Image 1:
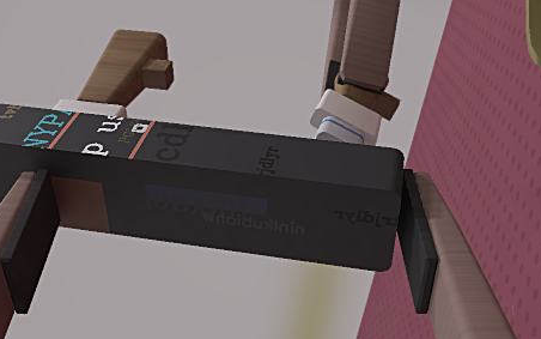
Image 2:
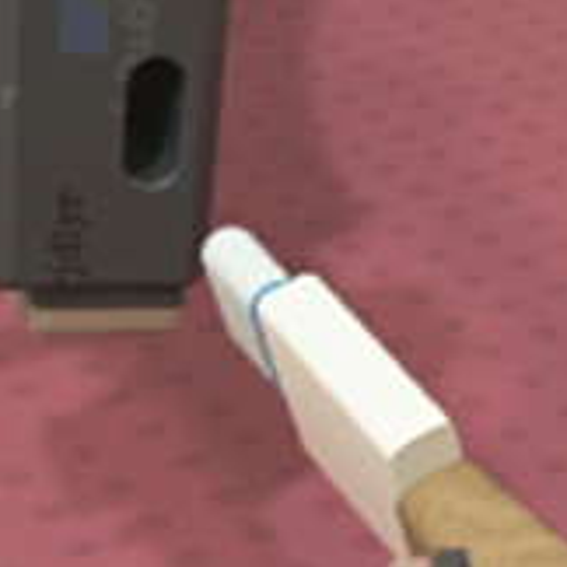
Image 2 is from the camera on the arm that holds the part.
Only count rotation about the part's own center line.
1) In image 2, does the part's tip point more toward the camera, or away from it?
away
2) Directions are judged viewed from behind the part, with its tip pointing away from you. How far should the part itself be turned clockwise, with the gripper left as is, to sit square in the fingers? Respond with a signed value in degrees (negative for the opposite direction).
4
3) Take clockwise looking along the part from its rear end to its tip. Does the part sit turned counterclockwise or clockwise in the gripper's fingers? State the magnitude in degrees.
counterclockwise, 4°
